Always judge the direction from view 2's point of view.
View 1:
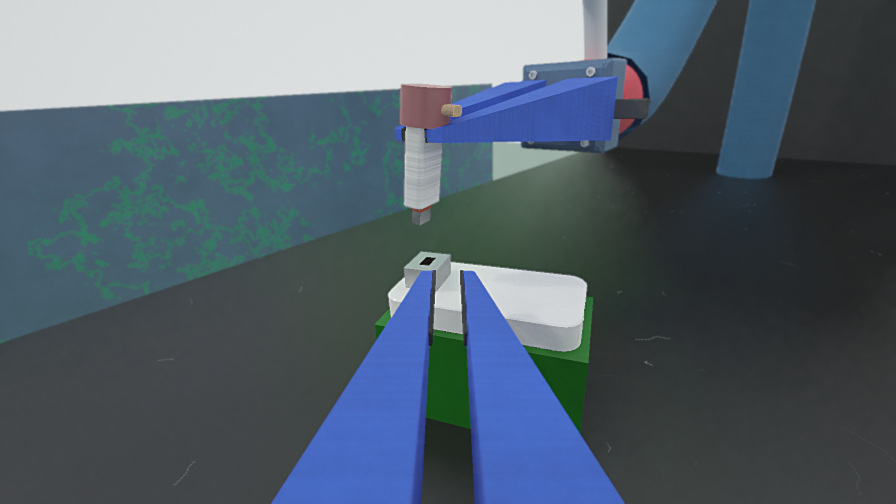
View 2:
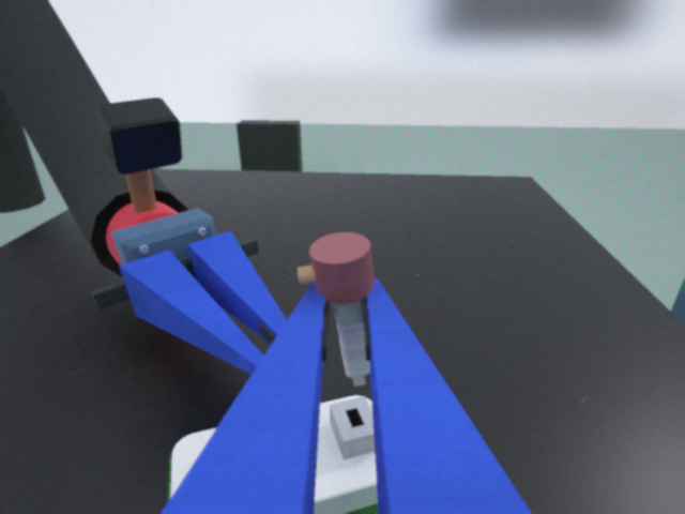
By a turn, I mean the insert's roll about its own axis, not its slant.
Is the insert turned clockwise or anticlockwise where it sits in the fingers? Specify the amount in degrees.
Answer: 8° anticlockwise
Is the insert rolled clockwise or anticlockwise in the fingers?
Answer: anticlockwise
